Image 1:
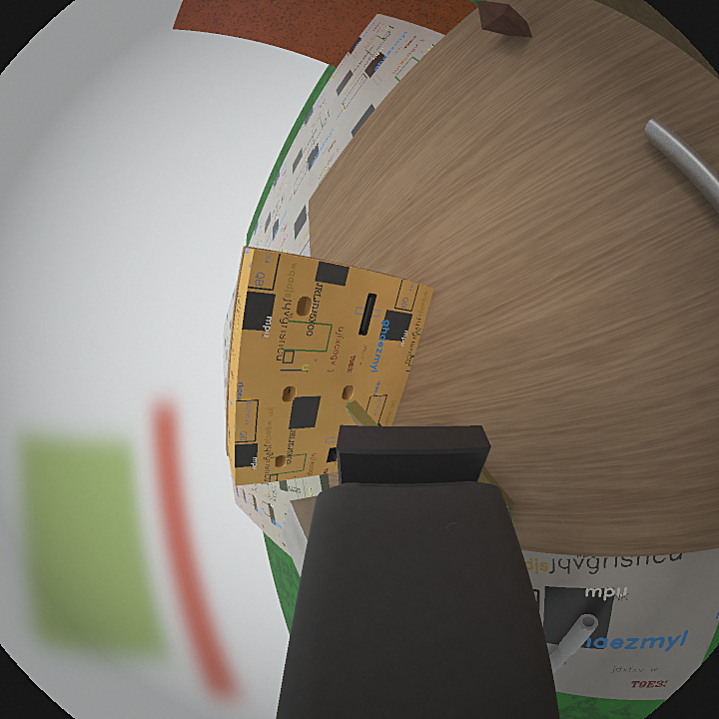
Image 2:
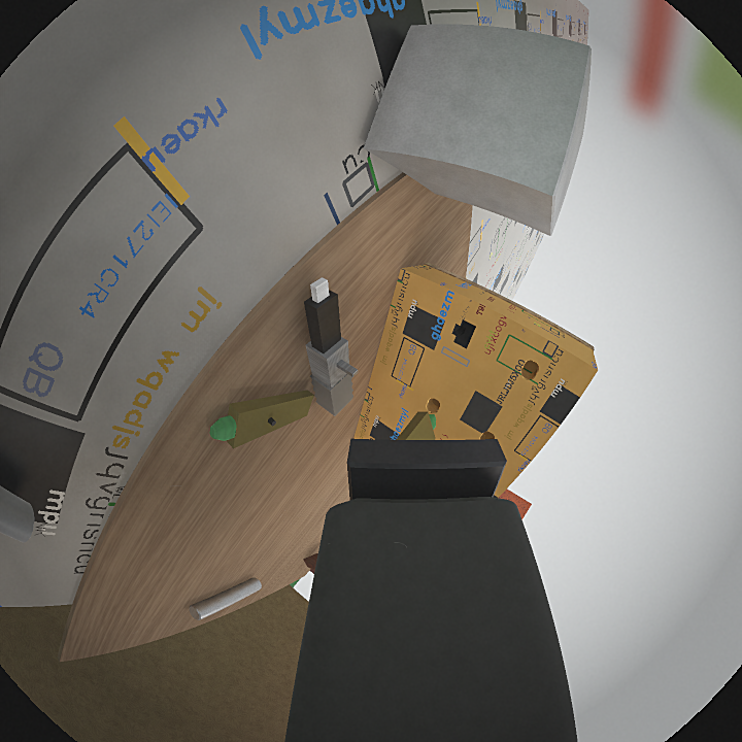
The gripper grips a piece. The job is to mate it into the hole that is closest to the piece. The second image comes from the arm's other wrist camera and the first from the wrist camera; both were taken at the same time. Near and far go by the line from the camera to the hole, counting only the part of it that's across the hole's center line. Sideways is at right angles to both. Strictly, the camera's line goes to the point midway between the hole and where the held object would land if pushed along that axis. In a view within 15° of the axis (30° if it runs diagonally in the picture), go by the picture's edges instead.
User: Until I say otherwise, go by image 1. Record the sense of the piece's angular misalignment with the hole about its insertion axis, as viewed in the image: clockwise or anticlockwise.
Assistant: anticlockwise
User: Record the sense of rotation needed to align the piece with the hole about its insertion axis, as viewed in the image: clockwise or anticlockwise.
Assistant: clockwise
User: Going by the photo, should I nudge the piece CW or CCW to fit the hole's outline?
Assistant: Nudge it 37° CW.
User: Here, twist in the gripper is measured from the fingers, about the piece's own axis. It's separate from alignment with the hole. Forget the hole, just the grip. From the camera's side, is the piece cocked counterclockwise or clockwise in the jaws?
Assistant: counterclockwise
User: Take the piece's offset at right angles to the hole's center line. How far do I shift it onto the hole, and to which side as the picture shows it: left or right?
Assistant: 4.3 mm to the right
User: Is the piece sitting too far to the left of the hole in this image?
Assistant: Yes
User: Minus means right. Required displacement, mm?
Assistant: -4.3 mm
